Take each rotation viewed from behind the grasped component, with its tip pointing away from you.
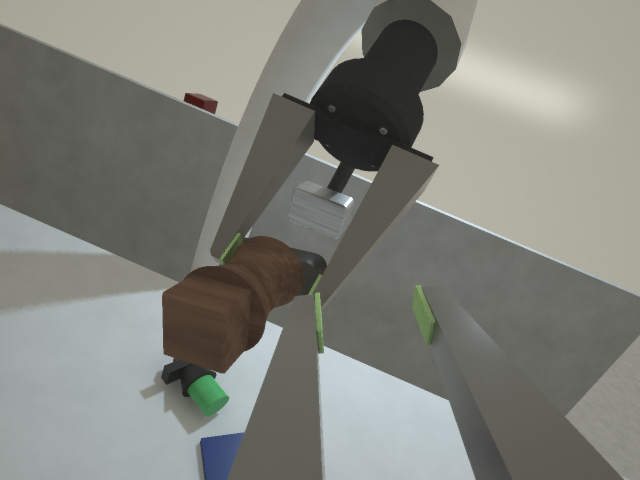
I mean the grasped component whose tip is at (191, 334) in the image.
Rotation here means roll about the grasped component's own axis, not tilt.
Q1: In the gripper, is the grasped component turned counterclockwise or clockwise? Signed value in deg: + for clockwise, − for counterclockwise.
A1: 14.8
